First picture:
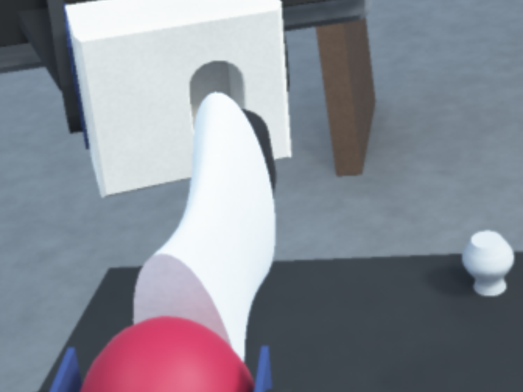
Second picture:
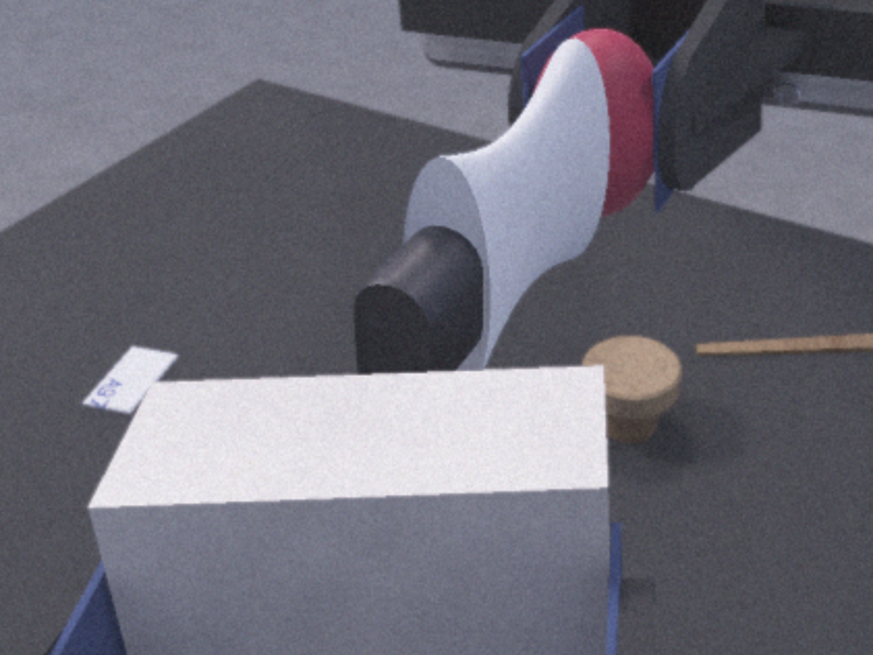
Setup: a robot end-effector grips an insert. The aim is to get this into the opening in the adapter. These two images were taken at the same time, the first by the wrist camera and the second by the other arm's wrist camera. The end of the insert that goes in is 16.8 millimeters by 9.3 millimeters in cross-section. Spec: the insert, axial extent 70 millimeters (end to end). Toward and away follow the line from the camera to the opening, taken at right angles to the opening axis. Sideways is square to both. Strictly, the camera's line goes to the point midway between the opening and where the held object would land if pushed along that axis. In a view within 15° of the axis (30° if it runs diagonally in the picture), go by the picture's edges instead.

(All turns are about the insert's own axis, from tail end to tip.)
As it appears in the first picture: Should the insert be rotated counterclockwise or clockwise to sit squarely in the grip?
clockwise

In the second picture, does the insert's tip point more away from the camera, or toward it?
toward

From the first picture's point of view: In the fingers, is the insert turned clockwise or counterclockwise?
counterclockwise
